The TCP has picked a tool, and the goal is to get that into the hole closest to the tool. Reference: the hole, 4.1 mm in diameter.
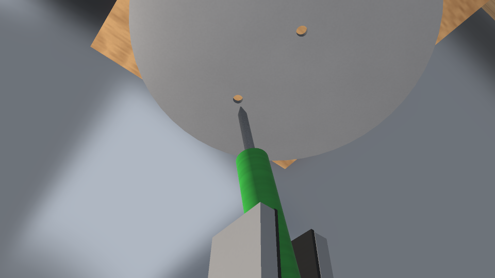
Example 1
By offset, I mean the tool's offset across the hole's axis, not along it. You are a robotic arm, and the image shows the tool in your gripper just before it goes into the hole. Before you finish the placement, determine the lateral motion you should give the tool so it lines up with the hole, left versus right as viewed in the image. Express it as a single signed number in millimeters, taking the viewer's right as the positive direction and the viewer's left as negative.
-1.2 mm

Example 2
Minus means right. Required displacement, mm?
1.2 mm

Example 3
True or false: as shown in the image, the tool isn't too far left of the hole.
True

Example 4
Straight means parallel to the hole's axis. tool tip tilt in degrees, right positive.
-7

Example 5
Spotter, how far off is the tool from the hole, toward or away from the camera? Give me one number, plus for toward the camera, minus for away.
+1.6 mm

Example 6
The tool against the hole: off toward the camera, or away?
toward the camera

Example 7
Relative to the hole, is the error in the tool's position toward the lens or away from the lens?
Toward the lens
